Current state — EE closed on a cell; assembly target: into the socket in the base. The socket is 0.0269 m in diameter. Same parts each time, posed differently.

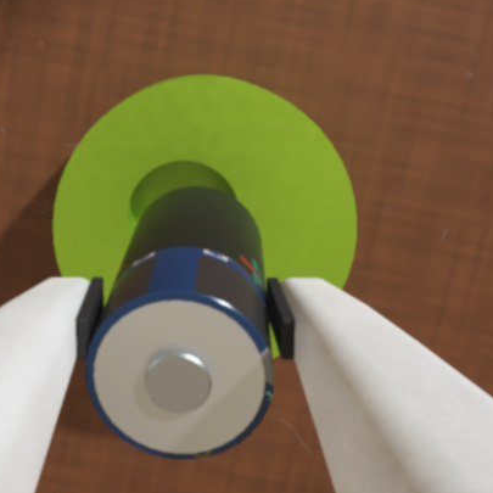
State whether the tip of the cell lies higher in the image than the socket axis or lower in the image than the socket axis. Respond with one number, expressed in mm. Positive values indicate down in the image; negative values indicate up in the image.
0.1
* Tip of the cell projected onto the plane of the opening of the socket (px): [195, 216]

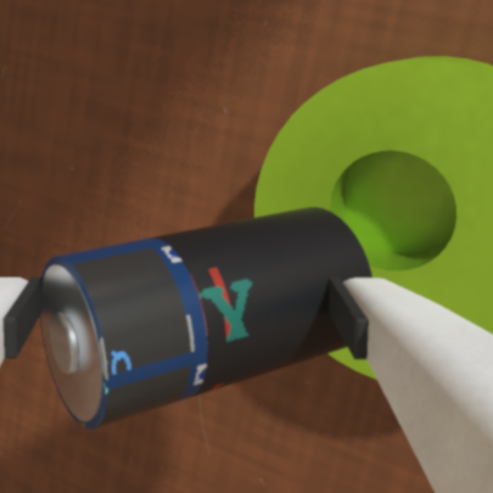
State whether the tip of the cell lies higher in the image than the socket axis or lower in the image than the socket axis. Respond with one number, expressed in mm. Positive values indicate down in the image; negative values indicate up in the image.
5.4
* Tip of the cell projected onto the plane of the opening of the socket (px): [362, 232]

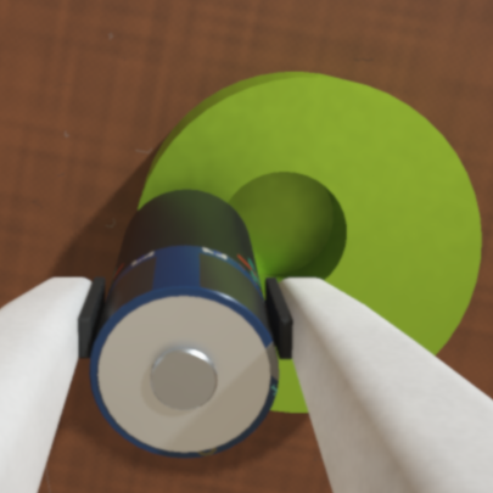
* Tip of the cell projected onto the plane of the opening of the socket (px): [186, 241]

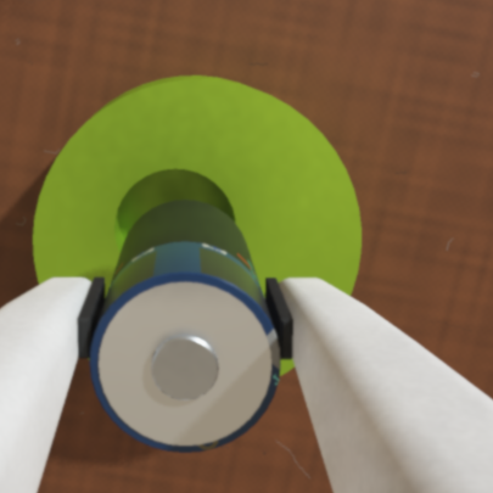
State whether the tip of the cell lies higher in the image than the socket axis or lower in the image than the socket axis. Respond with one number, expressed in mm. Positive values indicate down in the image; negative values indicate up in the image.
3.3
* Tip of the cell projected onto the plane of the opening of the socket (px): [182, 243]

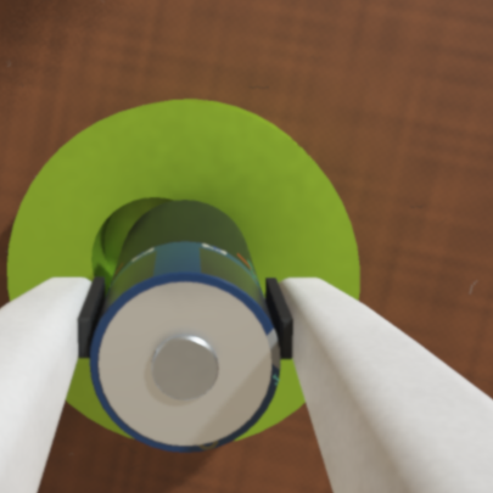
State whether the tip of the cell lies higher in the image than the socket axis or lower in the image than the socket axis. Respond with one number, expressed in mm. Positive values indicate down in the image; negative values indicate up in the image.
-0.7
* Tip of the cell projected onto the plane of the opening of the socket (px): [186, 259]

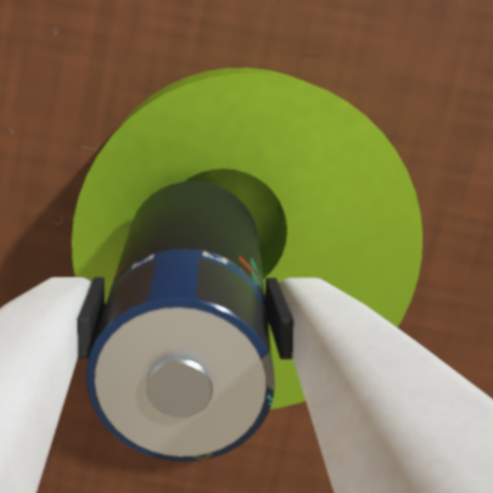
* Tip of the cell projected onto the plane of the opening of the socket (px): [193, 234]

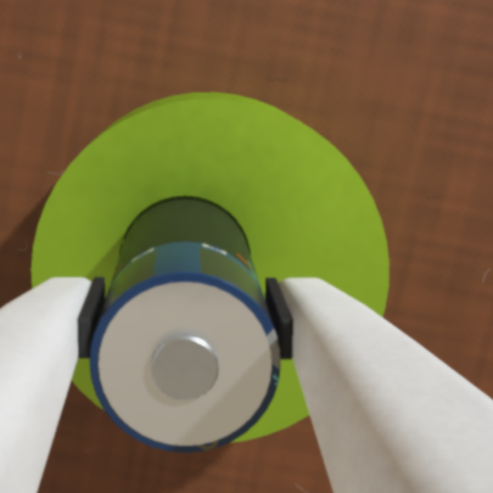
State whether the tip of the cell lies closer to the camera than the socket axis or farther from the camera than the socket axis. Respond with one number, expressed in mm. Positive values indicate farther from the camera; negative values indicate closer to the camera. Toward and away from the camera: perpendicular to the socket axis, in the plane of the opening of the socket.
0.0
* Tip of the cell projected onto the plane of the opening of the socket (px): [184, 260]
